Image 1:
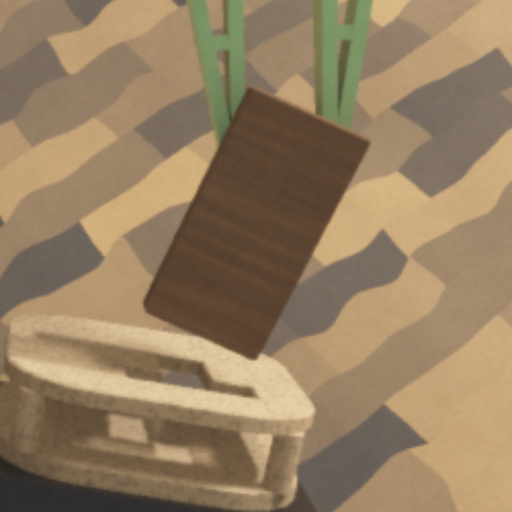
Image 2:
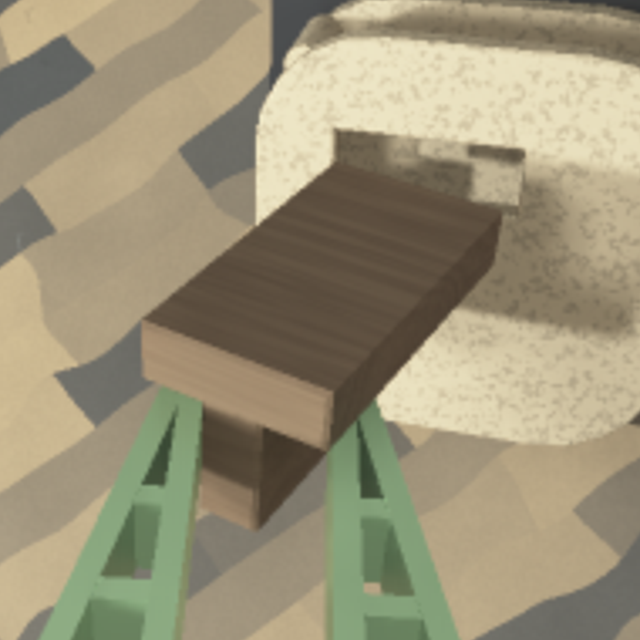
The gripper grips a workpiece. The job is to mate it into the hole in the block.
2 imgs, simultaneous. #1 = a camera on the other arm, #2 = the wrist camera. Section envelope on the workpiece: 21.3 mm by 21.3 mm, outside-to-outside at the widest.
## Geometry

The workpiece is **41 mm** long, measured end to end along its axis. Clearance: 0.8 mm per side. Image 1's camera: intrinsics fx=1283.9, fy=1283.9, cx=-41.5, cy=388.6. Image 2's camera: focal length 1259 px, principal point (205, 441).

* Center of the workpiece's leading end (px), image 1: (194, 324)
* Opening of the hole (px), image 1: (185, 371)
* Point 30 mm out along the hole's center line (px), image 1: (219, 207)
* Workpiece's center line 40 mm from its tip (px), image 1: (299, 116)
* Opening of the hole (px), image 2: (420, 224)
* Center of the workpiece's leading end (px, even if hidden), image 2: (408, 262)
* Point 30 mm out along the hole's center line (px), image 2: (370, 356)
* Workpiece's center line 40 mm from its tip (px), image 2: (235, 436)
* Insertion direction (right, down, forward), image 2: [0.31, -0.60, 0.74]
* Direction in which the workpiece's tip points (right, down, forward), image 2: [0.54, -0.53, 0.66]
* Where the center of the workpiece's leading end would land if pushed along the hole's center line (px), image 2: (421, 228)
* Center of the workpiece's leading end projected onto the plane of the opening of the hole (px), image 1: (184, 370)
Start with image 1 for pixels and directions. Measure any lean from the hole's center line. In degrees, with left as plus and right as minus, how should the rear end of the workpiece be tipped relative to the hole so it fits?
+14.6°
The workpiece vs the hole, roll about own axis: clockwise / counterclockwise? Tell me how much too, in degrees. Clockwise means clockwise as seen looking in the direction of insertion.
Clockwise, 2.5°
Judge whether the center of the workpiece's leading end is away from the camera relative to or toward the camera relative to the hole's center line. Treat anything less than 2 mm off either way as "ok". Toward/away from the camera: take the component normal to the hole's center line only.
ok
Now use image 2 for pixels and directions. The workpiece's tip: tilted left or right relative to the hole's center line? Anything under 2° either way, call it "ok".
Right
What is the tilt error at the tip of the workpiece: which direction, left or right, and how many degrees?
Right, 14.5°
